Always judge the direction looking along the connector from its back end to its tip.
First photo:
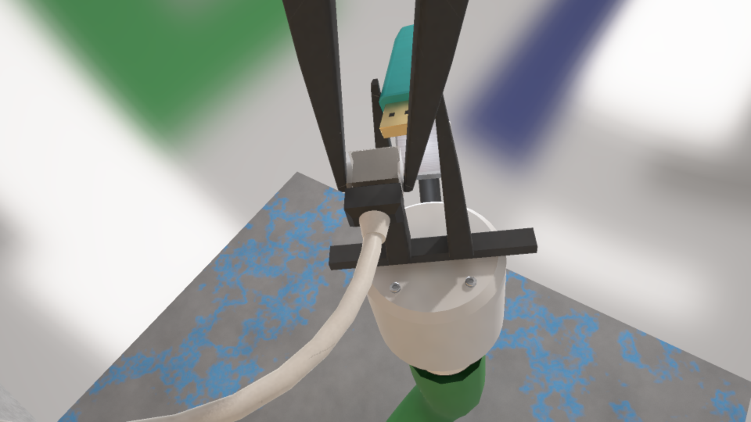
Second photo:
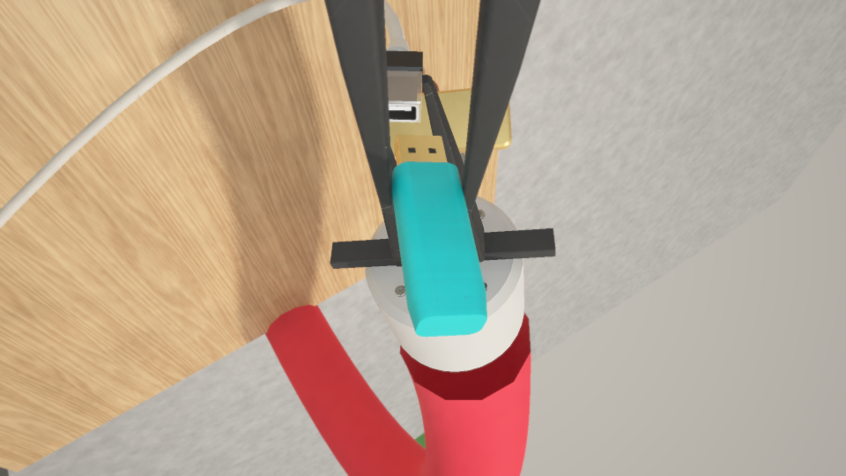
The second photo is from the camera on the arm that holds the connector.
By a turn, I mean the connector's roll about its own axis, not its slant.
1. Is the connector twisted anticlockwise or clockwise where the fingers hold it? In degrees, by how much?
clockwise, 9.8 degrees
